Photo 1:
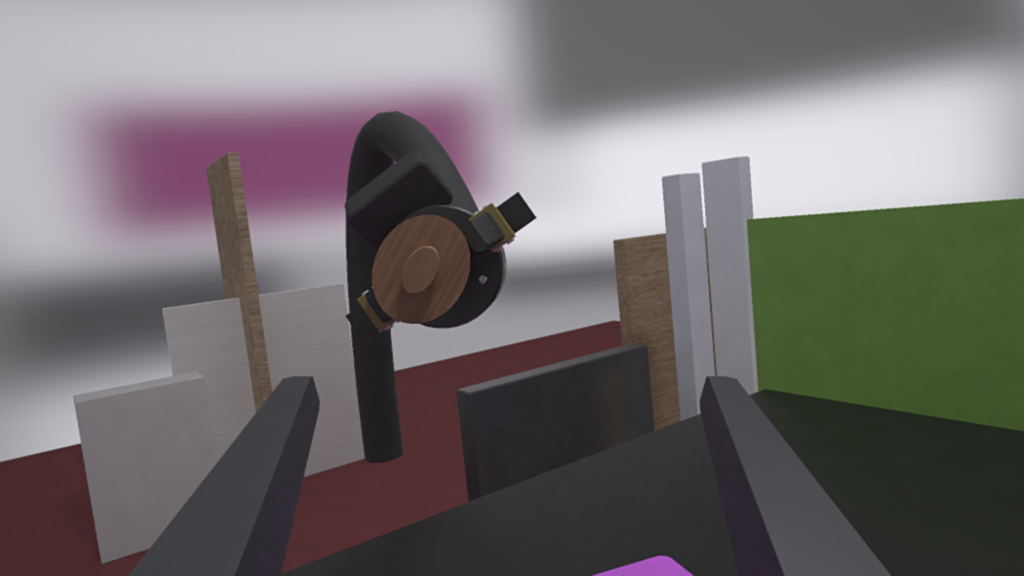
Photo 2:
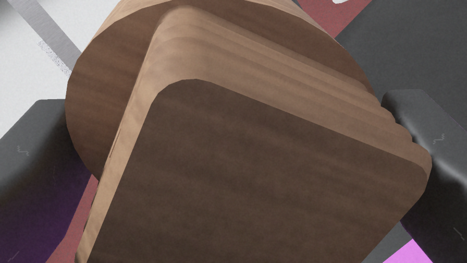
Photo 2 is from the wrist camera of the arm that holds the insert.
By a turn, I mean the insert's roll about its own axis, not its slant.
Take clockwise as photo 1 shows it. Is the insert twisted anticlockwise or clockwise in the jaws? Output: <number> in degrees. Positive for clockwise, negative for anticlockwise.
-27.0
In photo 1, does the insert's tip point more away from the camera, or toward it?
toward
